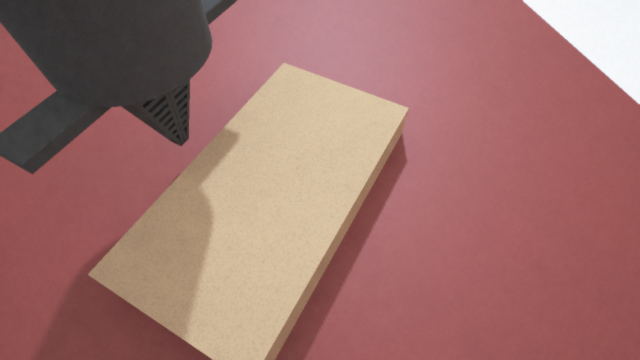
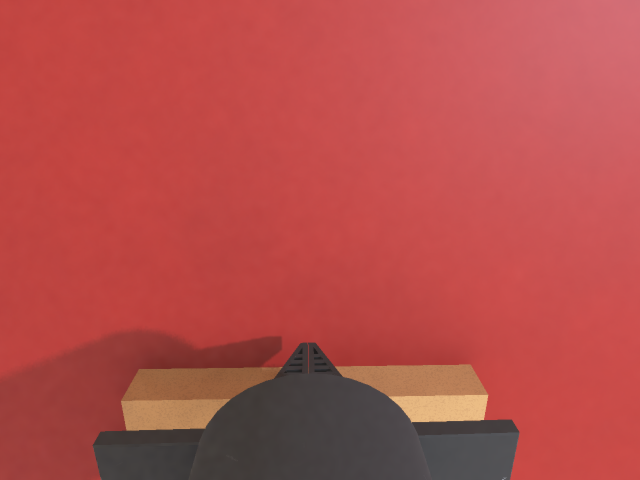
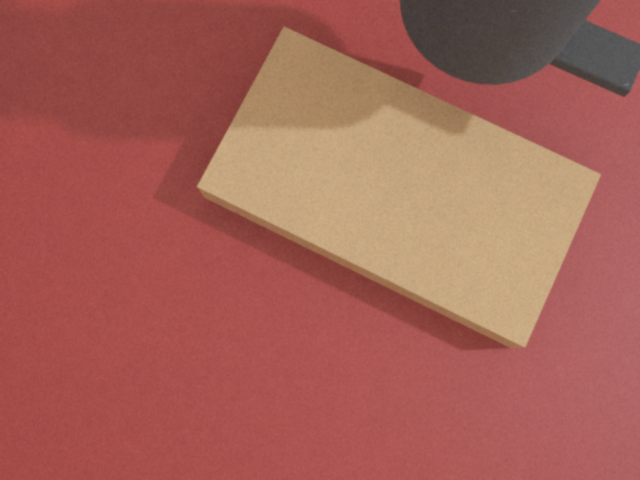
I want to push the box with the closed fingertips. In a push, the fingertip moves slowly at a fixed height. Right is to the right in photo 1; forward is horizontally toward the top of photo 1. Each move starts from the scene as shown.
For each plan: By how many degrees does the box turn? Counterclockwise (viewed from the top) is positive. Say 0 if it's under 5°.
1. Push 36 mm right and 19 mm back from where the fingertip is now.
0
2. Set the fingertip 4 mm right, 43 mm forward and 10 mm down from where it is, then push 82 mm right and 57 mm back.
-38
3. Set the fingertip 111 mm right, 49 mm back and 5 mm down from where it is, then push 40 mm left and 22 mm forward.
7
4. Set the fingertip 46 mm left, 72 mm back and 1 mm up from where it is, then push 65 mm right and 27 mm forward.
13
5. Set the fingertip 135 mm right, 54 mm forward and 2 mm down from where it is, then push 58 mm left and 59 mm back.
0
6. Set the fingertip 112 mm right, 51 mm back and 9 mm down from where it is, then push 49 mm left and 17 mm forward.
0
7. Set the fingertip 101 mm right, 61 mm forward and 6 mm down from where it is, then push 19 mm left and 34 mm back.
0
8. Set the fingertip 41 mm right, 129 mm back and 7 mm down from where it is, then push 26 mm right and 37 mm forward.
12
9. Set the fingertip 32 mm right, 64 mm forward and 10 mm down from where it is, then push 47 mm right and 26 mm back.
-19
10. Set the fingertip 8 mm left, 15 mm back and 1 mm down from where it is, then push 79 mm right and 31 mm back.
18
